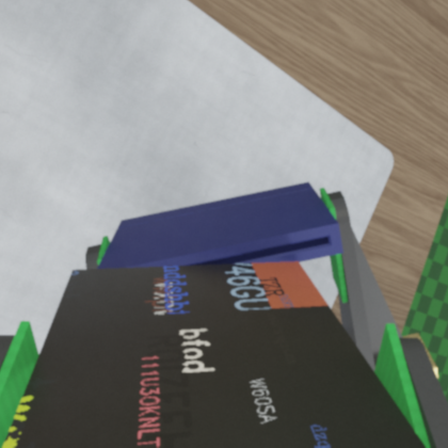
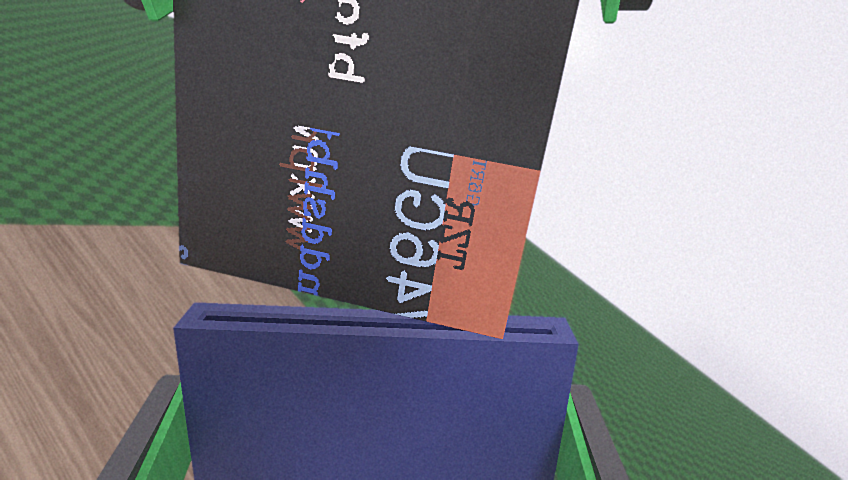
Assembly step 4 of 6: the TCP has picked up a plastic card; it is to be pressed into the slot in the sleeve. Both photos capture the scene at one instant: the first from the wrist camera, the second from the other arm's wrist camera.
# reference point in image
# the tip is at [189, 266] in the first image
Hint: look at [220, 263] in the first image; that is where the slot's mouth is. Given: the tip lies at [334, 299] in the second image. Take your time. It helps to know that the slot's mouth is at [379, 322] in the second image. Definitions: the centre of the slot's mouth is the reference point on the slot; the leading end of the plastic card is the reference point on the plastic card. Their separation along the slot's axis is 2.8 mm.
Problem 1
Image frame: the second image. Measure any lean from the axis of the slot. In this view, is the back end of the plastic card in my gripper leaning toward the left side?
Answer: No
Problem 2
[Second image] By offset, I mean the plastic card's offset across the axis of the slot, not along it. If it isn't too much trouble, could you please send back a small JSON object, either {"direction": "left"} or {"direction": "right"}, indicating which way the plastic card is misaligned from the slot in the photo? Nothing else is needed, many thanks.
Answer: {"direction": "left"}
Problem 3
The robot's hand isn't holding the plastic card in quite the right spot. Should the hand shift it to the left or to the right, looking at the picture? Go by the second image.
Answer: It should shift it to the right.
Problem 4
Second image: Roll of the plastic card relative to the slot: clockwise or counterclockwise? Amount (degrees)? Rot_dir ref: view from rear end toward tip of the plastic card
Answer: clockwise, 12 degrees
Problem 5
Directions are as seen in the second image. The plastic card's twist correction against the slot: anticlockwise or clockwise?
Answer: The twist correction is anticlockwise.
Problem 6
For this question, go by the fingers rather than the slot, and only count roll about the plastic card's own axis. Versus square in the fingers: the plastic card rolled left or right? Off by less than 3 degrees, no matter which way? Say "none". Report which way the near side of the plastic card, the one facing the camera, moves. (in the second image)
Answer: none
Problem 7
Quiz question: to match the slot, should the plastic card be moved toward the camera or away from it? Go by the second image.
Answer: Toward it
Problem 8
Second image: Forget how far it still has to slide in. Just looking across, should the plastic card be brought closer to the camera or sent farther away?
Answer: closer
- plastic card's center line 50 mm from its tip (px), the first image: [206, 379]
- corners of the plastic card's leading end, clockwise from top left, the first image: [78, 269], [292, 261], [292, 264], [79, 272]
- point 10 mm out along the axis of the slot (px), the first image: [221, 279]
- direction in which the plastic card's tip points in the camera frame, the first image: [-0.17, -0.23, 0.96]
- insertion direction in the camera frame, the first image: [-0.09, -0.25, 0.97]
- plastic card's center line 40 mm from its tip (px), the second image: [359, 32]
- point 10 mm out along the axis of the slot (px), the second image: [381, 264]
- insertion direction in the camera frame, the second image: [-0.05, 0.93, 0.36]
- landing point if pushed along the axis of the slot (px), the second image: [334, 314]
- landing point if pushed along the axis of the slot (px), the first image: [189, 262]
